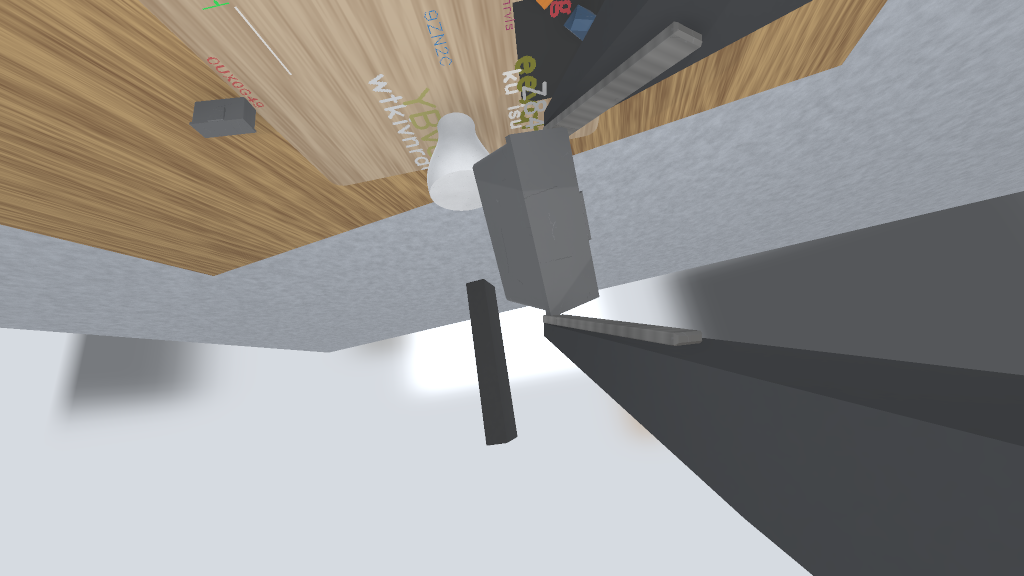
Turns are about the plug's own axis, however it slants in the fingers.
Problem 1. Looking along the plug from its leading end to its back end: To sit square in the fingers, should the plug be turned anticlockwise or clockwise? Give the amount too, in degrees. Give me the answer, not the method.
18° anticlockwise
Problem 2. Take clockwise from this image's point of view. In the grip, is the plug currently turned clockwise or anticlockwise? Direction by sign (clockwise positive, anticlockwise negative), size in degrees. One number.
-18
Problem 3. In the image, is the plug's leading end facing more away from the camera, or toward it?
Away
